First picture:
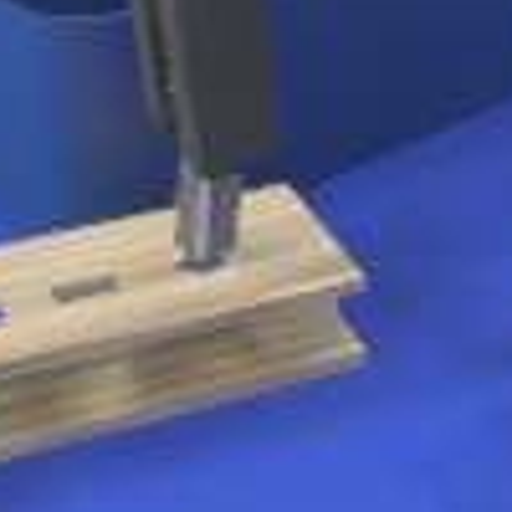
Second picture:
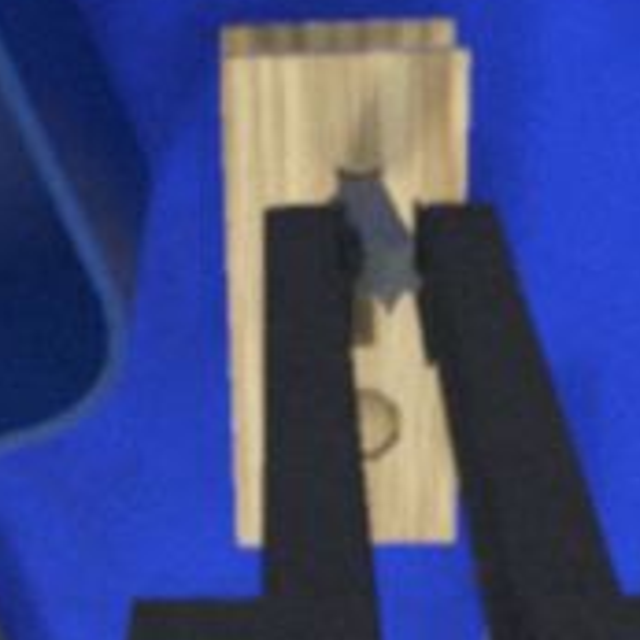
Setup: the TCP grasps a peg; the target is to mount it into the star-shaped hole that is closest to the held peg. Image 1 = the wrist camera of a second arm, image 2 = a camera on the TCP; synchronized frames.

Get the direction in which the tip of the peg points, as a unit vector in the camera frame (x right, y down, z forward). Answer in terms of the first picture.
[-0.08, 0.92, 0.38]

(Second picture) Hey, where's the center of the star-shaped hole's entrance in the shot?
(359, 196)

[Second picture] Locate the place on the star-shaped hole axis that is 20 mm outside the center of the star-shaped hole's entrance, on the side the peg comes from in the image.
(371, 251)

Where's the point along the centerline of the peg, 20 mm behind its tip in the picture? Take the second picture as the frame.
(374, 241)

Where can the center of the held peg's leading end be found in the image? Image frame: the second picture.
(357, 201)

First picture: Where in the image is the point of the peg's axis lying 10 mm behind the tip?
(209, 192)

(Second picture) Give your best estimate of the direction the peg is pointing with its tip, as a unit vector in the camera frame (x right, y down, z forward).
[-0.03, -0.23, 0.97]

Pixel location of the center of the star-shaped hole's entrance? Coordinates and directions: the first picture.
(204, 261)

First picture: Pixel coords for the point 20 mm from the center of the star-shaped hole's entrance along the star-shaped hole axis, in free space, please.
(196, 159)

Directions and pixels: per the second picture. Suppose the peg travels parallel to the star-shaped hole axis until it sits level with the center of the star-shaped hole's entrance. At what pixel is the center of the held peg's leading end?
(355, 193)

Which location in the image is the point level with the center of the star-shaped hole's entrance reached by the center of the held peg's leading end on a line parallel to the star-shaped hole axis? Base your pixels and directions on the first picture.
(206, 258)

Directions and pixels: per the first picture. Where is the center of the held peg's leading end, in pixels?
(205, 242)

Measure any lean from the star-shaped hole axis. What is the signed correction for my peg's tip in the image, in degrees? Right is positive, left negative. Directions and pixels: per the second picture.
4°

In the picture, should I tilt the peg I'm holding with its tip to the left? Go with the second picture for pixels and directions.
No

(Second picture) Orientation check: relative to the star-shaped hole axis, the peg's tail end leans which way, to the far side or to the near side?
Near side

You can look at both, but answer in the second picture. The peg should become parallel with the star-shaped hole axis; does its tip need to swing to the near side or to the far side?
Near side

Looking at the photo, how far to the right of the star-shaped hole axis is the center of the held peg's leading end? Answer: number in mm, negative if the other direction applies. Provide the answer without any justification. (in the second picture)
-0.5
